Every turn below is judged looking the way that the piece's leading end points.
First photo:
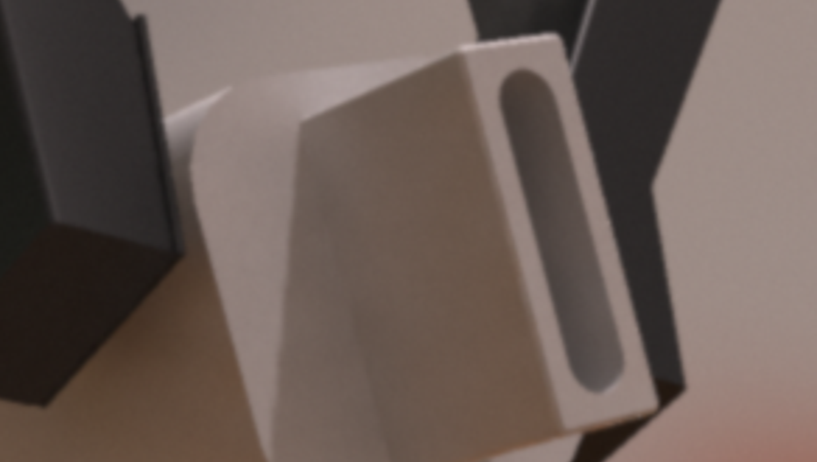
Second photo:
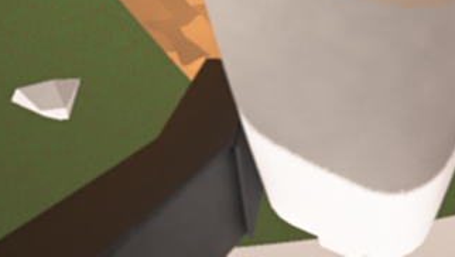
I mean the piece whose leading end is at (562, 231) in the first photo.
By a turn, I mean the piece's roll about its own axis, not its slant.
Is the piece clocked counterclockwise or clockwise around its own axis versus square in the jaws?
Clockwise
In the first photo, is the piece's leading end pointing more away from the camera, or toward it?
Toward
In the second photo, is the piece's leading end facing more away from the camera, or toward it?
Away
